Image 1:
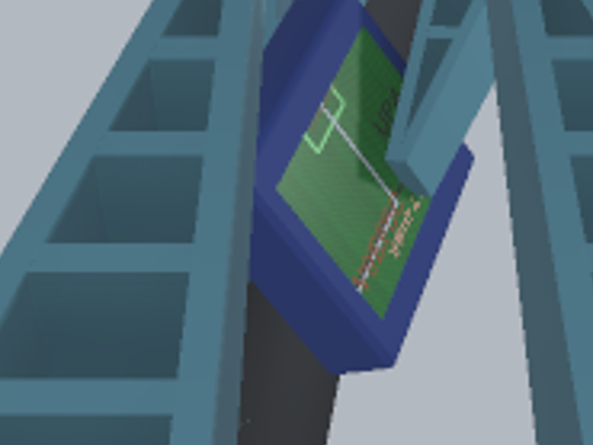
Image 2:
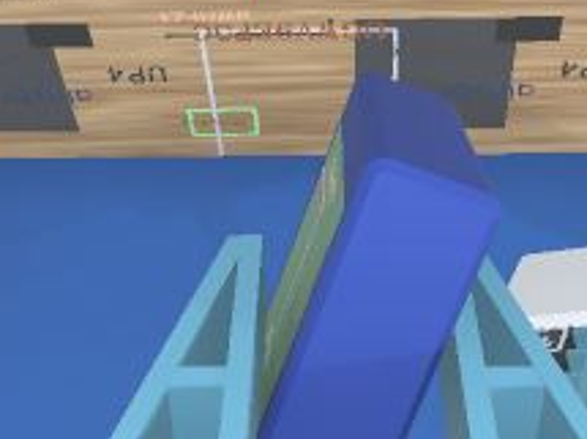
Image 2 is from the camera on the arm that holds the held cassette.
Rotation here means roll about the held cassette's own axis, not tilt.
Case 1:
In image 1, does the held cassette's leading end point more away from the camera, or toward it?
toward

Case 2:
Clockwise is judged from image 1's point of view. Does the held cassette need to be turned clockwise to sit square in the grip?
yes

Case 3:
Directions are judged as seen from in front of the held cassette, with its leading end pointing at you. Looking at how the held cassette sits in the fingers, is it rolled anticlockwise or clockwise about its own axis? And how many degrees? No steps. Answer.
20° anticlockwise

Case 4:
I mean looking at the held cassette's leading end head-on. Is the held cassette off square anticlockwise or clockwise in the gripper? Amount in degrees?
20° anticlockwise

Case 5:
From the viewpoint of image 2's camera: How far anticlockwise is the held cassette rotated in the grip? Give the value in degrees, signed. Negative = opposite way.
-20
